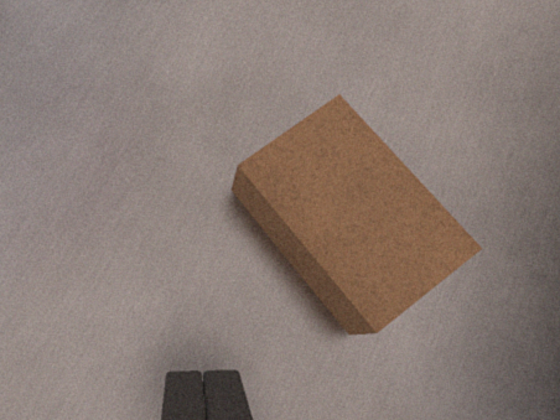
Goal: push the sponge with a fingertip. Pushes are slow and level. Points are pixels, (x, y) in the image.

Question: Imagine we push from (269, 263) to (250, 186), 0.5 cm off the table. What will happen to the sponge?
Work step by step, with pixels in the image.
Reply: In the image, it goes mostly up.
The center of mass is at (344, 216). Projected to the push's height, it's at (337, 222).
The push's line passes left of the center of mass.
Pushing up, left of the center of mass, turns it clockwise.
Answer: It slides, and turns clockwise by about 15° (seen from above).
